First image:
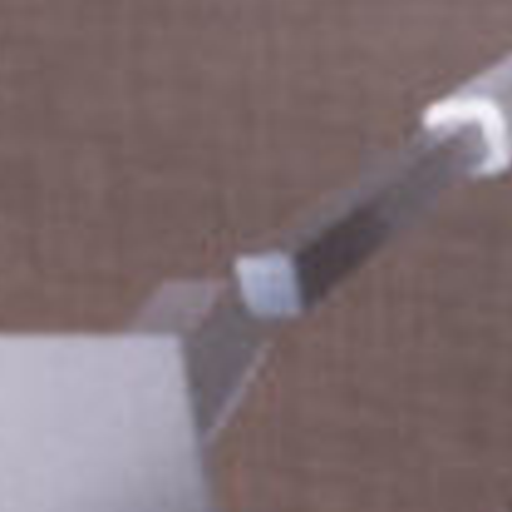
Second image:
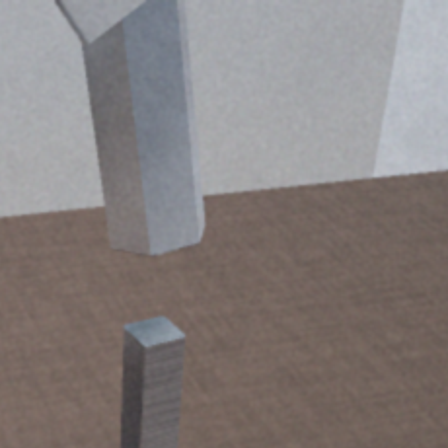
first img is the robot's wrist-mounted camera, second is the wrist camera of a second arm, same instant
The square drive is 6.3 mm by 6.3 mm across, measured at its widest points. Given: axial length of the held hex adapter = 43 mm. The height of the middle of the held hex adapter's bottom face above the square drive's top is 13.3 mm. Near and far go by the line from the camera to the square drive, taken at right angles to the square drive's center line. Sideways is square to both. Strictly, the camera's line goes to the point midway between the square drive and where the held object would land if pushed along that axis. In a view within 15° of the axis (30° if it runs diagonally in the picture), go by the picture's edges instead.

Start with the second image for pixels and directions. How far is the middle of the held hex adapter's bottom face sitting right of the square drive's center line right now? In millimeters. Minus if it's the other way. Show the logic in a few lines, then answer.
Leading end at x=158, y=238, square drive at x=154, y=330
Gap along the axis ≈ 13.3 mm
Pushed straight on, it lands at x=154, y=331
Its miss has a component of 0.4 px left
Scale that way ≈ 7.47 px/mm
Offset = 0.4 / 7.47 = 0.1 mm
So: -0.1
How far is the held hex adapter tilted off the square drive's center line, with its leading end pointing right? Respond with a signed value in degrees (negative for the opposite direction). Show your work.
Leading end at x=158, y=238
20 mm back along its center line: x=139, y=72
If it were straight, that would be at x=166, y=74
The difference has a component of 27.8 px left
At about 8.73 px/mm, that's 27.8 / 8.73 = 3.2 mm
Its tail end leans asin(3.2 / 20) = 9° that way, so its leading end points right
So: 9
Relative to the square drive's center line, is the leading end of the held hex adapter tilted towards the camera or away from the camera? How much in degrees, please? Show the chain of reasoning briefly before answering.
If it were straight, the held hex adapter would be seen about 66° from end-on
It's seen about 70° from end-on
Its tail end leans 70 - 66 = 4° away from the camera, so its leading end points towards the camera
So: towards, 4°
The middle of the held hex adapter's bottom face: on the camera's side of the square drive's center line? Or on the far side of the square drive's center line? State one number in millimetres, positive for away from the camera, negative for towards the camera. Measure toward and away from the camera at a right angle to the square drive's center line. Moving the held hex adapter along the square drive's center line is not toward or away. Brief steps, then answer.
The second image: leading end at x=158, y=238, square drive at x=154, y=330
The first image: leading end at x=207, y=331, square drive at x=268, y=286
Let g be the gap along the axis, d the offset away from the second image's camera, and s the offset to the right in the second image
s ≈ 0.0 mm
In the second image it looks 11.5 mm out along the axis: 0.87 g + 0.49 d = 11.5
In the first image it looks 0.0 mm across the axis (down is positive): 0.5 d - 0.87 s = 0.0
Solving: g = 13.2 mm, d = 0.0 mm
So: 0.0
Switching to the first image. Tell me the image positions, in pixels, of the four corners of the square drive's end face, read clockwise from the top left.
x=235, y=258, x=290, y=255, x=302, y=314, x=247, y=316
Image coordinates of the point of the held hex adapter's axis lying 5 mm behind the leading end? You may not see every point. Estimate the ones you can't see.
x=188, y=357
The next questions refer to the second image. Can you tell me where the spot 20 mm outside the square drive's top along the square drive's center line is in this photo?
x=161, y=186
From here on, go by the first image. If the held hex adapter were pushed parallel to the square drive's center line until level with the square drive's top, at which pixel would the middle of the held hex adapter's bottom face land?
x=269, y=285
